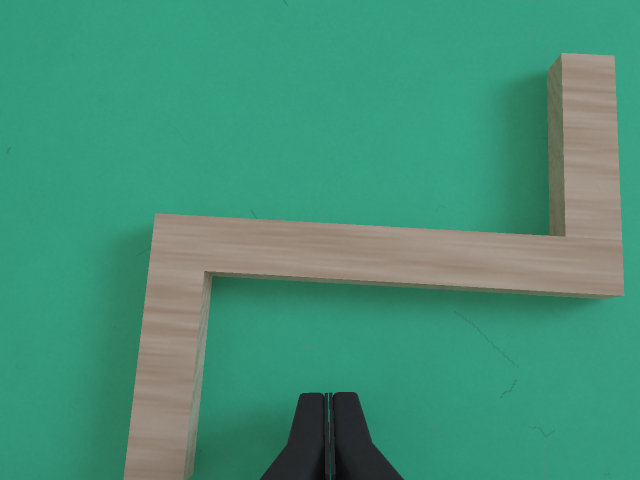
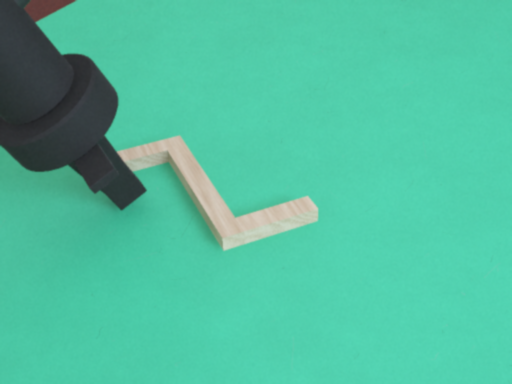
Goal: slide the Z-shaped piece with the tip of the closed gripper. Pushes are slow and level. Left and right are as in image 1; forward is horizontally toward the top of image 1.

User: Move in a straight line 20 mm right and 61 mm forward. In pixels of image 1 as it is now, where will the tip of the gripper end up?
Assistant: [402, 195]

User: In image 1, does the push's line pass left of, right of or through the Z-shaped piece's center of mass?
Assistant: Through it

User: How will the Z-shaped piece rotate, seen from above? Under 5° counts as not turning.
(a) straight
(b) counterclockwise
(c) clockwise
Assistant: a

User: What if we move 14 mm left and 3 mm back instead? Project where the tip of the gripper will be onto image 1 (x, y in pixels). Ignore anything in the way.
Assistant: [272, 445]

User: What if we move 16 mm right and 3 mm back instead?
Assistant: [392, 443]

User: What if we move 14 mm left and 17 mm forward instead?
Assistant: [273, 362]
